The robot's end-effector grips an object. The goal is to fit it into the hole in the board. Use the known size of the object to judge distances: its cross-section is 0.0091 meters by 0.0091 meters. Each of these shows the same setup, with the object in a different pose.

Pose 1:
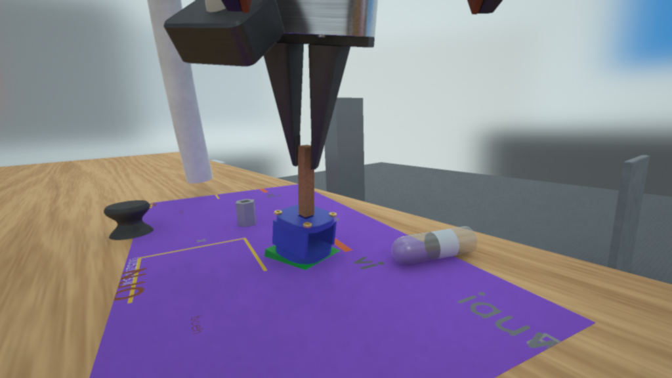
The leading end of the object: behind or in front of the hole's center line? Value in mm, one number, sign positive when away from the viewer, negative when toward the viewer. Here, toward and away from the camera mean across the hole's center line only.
0.4
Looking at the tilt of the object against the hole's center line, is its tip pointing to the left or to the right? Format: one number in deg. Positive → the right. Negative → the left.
3.7
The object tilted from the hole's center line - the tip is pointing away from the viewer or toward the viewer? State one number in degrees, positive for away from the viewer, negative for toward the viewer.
-1.0
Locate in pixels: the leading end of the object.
(306, 214)
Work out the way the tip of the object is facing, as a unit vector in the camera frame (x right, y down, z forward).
[-0.02, 0.96, 0.29]

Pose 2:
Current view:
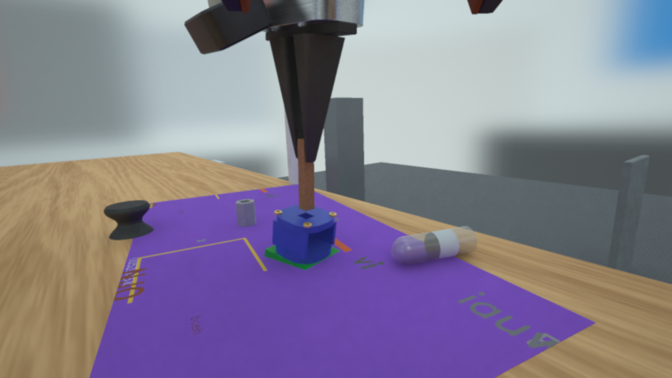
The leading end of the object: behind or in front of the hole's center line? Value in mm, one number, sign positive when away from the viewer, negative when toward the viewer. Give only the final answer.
2.0
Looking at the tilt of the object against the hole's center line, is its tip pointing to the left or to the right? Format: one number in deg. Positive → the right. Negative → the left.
4.3
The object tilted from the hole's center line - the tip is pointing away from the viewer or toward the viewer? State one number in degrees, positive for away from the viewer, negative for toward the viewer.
-3.4
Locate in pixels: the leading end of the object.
(306, 208)
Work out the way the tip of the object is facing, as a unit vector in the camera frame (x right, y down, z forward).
[-0.01, 0.97, 0.25]

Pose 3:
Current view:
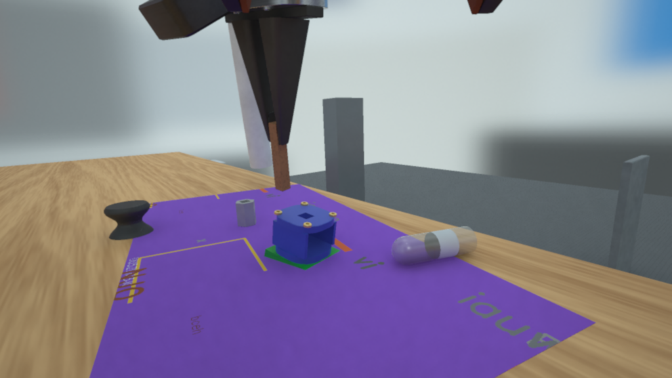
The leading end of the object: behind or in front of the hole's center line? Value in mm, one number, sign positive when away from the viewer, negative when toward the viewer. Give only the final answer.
19.7
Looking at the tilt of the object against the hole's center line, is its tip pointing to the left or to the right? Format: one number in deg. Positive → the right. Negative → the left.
7.0
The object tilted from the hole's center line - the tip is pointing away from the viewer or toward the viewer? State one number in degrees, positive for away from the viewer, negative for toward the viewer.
3.9
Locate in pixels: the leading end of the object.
(283, 188)
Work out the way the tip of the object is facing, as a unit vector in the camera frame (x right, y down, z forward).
[0.03, 0.92, 0.38]

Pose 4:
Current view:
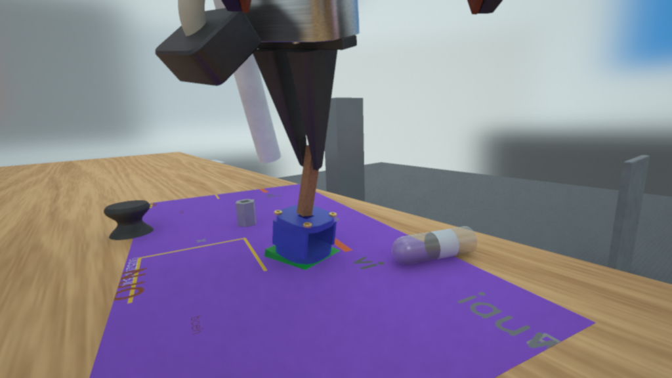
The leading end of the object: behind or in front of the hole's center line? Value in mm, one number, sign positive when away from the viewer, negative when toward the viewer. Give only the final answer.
1.4
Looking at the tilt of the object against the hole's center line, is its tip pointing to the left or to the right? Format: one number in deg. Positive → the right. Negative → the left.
-4.6
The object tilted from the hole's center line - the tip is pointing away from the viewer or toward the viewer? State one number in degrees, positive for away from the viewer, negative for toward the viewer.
-3.5
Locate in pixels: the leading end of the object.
(304, 214)
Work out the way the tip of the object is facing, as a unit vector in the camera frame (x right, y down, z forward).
[-0.16, 0.96, 0.24]
